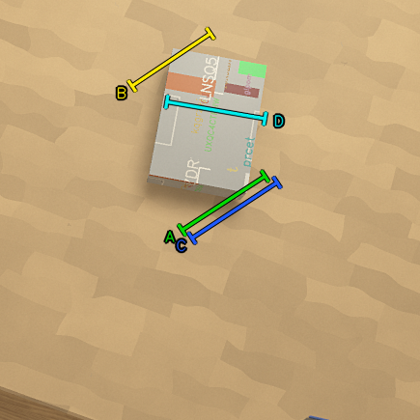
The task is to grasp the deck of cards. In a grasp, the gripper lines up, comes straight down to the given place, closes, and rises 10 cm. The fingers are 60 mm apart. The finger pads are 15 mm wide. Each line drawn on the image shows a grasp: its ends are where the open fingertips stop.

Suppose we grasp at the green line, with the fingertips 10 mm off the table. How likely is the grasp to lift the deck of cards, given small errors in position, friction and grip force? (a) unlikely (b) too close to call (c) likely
a
